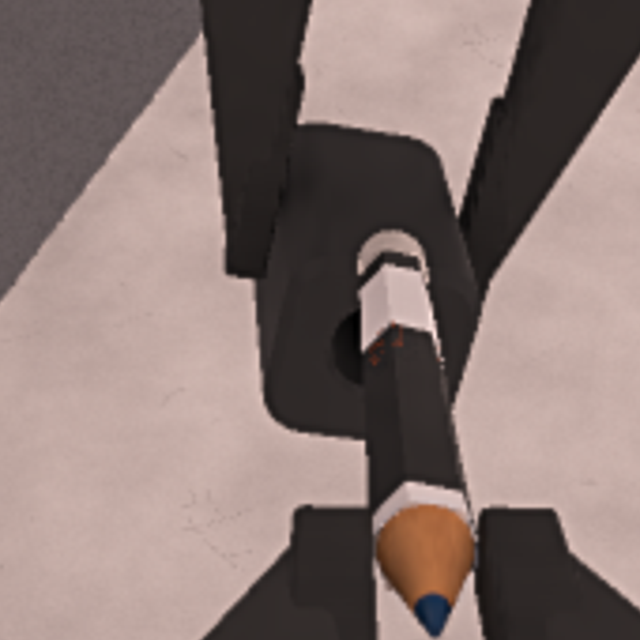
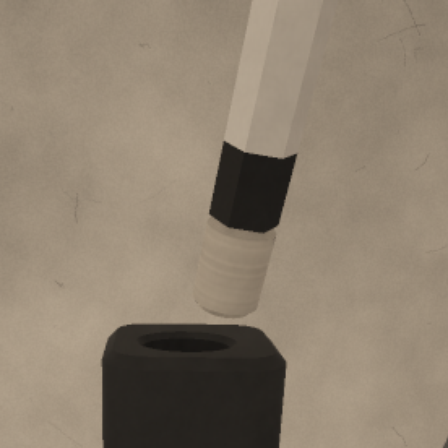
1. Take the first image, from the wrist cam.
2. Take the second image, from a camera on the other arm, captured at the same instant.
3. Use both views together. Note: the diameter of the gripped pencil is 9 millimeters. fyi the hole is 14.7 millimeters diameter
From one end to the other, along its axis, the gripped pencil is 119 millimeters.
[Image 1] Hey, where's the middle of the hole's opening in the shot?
[381, 350]

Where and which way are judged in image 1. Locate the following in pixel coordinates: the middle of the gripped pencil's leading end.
[391, 262]

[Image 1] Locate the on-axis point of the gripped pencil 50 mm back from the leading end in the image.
[403, 362]

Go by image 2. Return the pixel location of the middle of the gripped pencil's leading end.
[223, 306]

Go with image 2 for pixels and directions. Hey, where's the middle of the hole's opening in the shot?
[186, 341]

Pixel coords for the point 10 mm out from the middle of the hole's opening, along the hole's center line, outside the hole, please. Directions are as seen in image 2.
[188, 278]

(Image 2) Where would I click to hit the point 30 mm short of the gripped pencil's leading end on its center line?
[281, 57]

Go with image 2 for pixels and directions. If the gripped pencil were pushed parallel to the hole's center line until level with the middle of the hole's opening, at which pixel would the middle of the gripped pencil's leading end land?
[220, 368]

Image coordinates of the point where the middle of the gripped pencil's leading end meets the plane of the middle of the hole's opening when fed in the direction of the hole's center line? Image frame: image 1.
[384, 231]

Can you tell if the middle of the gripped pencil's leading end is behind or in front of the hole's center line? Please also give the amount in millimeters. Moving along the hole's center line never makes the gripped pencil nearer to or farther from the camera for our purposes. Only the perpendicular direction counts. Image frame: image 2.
in front, 18.8 mm

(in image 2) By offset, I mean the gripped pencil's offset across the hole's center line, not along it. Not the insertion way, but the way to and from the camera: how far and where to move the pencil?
18.8 mm farther from the camera

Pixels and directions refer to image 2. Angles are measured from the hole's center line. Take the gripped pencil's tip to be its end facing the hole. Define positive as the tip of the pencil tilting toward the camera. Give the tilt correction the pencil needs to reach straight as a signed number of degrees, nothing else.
15

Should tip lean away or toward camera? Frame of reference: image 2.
toward

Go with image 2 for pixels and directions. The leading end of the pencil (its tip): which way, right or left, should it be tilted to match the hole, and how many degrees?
Right, 9°

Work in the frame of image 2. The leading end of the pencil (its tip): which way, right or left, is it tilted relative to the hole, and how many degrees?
Left, 9°

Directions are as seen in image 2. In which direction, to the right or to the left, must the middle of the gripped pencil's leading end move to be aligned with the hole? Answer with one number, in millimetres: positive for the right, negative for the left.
-5.3

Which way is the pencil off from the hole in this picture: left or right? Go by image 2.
right

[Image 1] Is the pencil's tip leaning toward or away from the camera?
It's leaning away from the camera.

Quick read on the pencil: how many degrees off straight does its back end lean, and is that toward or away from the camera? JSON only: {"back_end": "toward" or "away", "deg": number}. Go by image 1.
{"back_end": "toward", "deg": 18}
